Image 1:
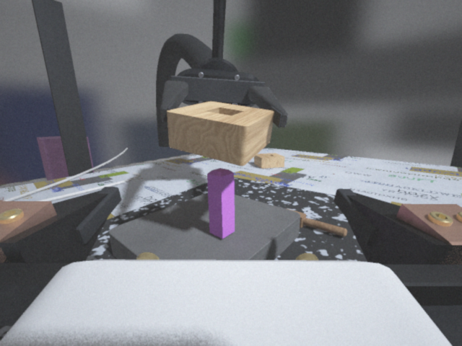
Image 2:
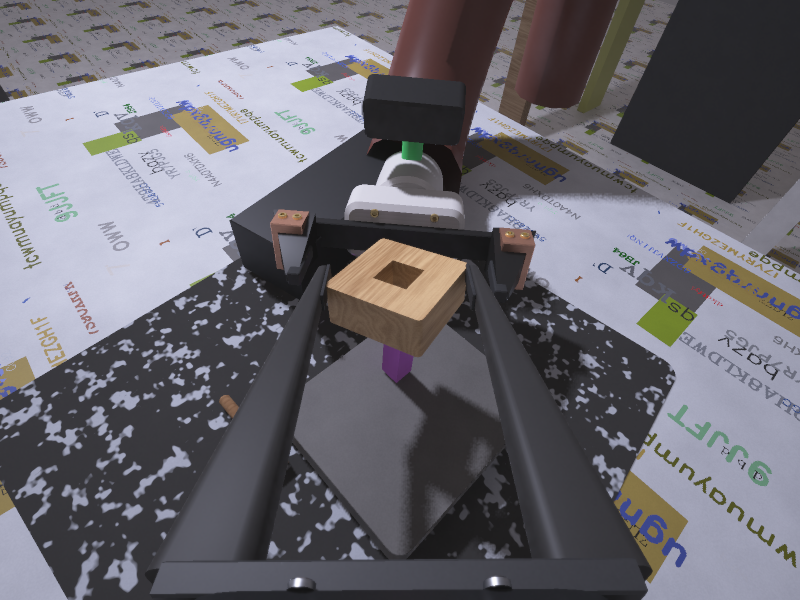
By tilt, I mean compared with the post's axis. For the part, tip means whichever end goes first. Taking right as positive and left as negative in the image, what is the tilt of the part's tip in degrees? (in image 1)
-4°
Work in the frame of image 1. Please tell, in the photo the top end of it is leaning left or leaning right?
right
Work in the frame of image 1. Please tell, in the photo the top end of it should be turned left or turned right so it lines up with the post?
left
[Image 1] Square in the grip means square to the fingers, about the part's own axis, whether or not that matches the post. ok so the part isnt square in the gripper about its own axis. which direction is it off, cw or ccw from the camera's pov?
cw
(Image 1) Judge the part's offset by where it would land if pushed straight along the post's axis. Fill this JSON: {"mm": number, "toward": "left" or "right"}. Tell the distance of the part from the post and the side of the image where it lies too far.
{"mm": 1.9, "toward": "right"}
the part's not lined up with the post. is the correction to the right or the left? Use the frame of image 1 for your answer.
to the left
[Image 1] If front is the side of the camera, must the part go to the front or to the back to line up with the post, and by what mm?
To the front, 2.1 mm.
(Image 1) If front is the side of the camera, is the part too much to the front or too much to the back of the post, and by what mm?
Too much to the back, 2.1 mm.
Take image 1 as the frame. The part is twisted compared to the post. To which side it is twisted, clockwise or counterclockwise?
Counterclockwise
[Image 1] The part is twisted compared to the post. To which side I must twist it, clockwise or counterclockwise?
Clockwise
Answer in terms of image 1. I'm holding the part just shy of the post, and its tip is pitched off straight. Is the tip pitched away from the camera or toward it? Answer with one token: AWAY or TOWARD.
AWAY
